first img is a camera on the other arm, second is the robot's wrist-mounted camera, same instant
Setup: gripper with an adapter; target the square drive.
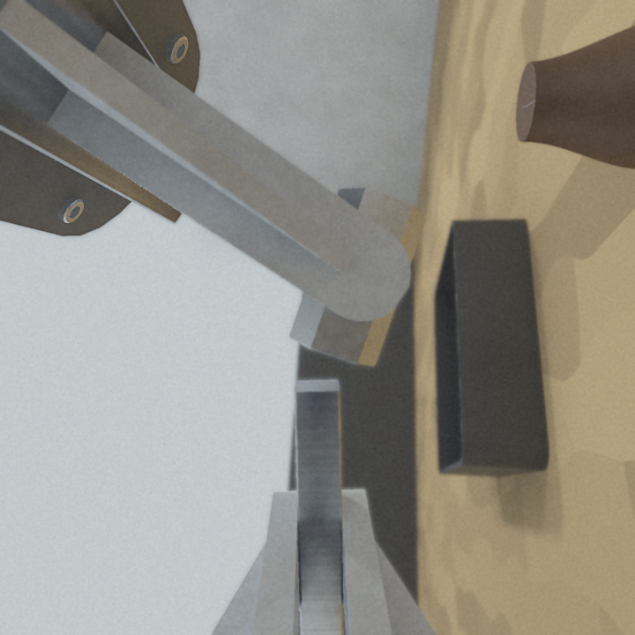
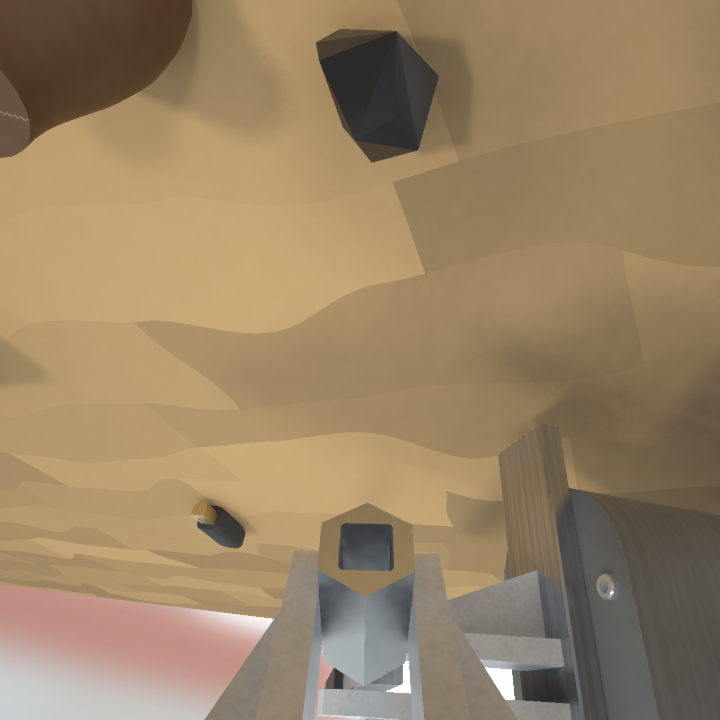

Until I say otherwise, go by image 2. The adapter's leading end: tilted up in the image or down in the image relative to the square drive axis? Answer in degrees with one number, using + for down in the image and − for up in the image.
+20.3
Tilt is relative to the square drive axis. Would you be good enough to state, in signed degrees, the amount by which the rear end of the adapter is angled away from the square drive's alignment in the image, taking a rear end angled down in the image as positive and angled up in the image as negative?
-20.3°
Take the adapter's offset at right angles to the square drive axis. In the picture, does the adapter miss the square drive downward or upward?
It misses upward in the picture.
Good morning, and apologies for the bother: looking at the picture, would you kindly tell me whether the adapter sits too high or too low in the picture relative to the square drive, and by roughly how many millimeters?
Too high, by 2.4 mm
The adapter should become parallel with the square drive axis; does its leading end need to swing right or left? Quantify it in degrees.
left, 4.2 degrees
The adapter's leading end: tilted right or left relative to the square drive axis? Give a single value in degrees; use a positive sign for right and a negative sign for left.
+4.2
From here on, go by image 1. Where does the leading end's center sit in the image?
(331, 352)
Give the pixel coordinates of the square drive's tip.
(316, 385)
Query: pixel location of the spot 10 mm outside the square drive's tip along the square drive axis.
(315, 315)
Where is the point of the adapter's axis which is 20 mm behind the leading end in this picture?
(376, 223)
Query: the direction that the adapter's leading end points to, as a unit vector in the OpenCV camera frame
[-0.32, 0.95, 0.03]
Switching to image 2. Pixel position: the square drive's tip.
(382, 660)
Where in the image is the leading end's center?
(364, 639)
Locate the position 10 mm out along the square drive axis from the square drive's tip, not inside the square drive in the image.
(390, 653)
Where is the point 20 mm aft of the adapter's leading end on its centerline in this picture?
(366, 560)
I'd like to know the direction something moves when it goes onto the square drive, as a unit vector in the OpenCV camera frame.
[-0.08, 0.54, 0.84]
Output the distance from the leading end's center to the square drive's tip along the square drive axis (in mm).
4.0 mm
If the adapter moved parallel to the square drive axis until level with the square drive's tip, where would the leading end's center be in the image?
(362, 642)
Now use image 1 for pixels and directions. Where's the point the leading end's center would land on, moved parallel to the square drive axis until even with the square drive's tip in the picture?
(332, 379)
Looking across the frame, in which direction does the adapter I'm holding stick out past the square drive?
To the right.
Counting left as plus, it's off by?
-2.2 mm
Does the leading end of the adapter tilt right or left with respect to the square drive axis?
left
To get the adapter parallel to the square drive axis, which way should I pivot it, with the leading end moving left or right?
right
